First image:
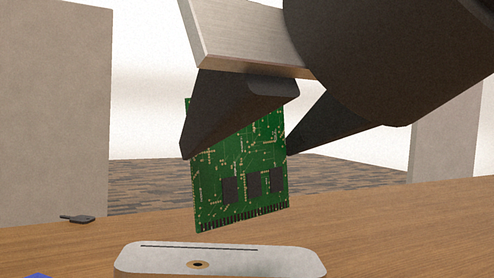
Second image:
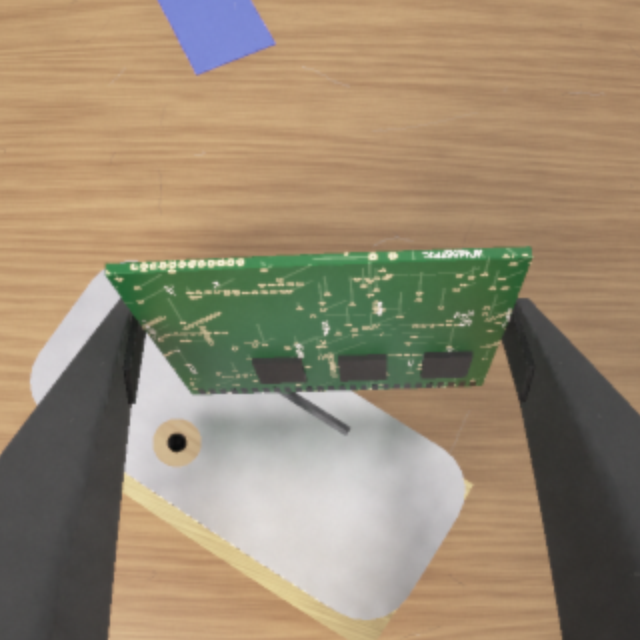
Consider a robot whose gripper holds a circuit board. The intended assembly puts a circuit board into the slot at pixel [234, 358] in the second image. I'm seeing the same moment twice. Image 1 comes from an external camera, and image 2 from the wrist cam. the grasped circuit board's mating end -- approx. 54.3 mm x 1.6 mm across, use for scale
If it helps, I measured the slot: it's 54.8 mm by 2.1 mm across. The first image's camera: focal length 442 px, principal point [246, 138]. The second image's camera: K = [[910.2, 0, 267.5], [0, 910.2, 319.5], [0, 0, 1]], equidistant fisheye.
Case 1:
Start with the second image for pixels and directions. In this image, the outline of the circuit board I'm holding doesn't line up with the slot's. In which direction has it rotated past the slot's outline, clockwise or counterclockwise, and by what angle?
Counterclockwise, 33°.
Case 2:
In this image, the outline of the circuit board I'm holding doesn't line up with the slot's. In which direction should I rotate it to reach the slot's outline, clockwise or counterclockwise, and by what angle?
Clockwise, 33°.
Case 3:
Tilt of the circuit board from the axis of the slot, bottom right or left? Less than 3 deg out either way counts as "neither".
Right
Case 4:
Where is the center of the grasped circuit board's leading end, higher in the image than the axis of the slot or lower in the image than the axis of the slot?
Lower
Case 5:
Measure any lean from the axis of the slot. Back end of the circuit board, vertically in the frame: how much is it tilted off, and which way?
4°, up
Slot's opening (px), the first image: [199, 247]
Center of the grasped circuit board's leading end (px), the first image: [246, 219]
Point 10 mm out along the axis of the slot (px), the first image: [200, 227]
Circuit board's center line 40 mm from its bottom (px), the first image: [240, 135]
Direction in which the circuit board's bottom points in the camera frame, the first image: [0.07, 0.99, 0.11]
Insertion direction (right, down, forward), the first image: [-0.06, 0.99, 0.09]
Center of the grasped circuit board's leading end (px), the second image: [336, 387]
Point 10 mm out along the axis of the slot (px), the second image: [232, 346]
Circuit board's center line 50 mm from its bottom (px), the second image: [320, 287]
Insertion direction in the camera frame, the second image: [0.00, 0.28, 0.96]
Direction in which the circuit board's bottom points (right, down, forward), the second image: [0.11, 0.34, 0.93]
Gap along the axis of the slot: 14 mm
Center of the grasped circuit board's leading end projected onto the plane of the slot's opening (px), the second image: [331, 401]
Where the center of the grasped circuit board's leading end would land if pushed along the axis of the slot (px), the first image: [244, 247]
